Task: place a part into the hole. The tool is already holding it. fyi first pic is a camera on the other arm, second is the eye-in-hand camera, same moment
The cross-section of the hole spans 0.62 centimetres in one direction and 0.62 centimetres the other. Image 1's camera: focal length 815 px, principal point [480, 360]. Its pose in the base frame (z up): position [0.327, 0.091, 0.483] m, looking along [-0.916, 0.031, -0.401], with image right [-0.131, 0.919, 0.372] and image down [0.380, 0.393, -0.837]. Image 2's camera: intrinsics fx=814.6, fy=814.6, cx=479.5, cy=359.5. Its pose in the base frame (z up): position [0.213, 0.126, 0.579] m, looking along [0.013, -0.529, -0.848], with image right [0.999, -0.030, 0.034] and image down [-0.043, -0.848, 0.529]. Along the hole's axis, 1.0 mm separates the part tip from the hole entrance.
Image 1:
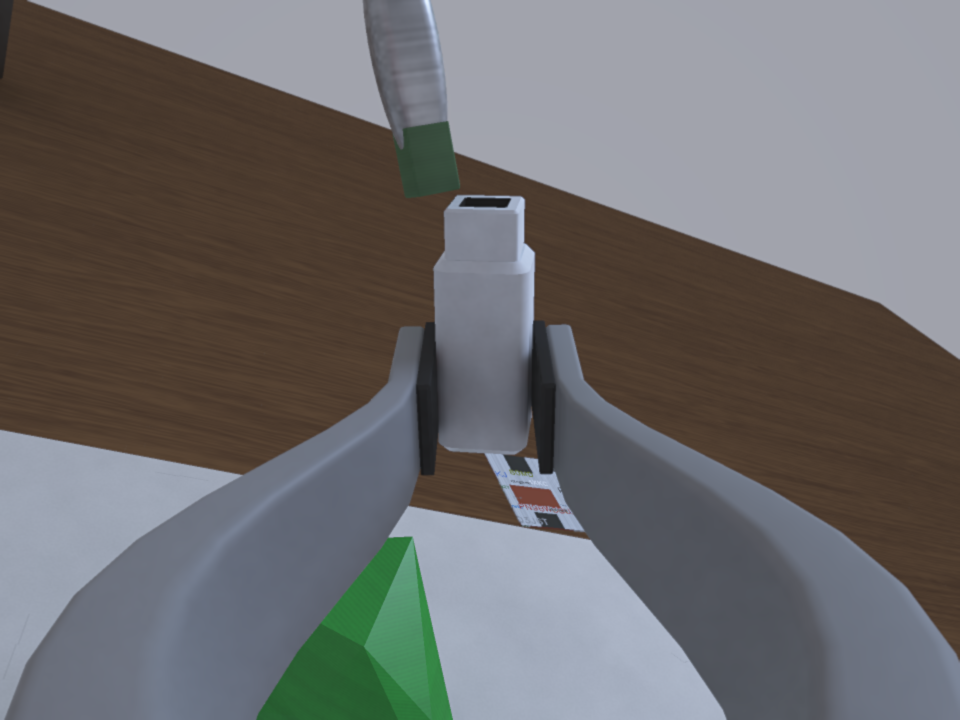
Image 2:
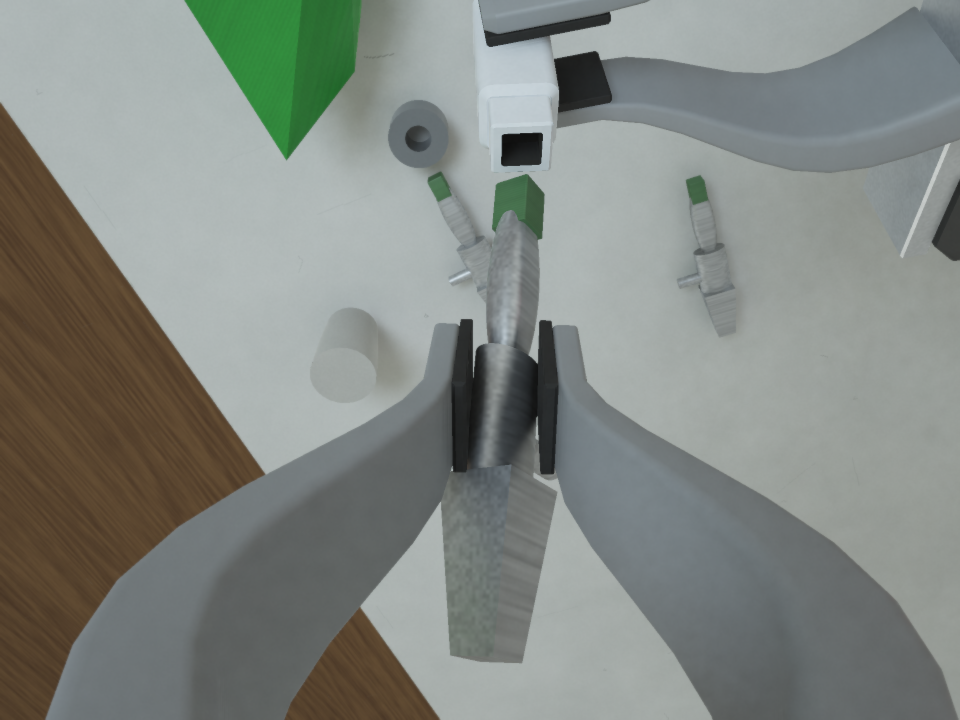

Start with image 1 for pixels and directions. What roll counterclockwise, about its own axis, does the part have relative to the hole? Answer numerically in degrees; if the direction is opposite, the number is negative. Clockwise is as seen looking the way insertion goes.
31
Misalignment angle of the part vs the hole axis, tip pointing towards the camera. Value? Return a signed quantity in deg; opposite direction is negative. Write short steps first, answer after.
If it were straight, the part would be seen about 79° from end-on
It's seen about 88° from end-on
Its rear end leans 88 - 79 = 9° farther from the camera, so its tip points closer to the camera
So: 9
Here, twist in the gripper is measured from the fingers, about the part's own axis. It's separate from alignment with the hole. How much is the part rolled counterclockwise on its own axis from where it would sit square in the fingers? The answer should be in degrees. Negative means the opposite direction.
31
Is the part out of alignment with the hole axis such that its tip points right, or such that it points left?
Right
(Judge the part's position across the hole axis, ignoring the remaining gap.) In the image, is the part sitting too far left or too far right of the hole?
Left
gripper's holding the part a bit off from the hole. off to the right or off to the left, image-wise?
to the left
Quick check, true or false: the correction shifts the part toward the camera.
True
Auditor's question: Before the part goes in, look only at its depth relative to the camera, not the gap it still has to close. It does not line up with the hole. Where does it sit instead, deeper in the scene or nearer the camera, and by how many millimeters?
Deeper in the scene, 1.2 mm
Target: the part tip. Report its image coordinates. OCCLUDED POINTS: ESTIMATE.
[432, 193]
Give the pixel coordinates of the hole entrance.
[485, 202]
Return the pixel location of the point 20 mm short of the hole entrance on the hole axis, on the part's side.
[484, 35]
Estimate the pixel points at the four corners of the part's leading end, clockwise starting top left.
[404, 198], [445, 190], [461, 188], [418, 197]
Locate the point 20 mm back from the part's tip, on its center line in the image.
[401, 31]
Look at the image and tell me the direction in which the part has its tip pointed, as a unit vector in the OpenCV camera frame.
[0.18, 0.96, 0.24]
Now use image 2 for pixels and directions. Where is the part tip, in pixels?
[520, 188]
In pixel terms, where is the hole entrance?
[521, 149]
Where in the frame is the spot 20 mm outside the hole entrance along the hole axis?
[532, 245]
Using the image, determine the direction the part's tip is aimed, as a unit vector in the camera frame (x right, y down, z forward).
[0.08, -0.91, 0.42]
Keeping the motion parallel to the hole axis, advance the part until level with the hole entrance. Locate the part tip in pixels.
[520, 184]
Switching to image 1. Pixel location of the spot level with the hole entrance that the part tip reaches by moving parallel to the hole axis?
[432, 201]
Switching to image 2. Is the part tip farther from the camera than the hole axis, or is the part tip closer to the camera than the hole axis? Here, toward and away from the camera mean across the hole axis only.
Farther
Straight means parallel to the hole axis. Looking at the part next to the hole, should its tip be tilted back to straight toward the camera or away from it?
Its tip should be tilted back away from the camera.
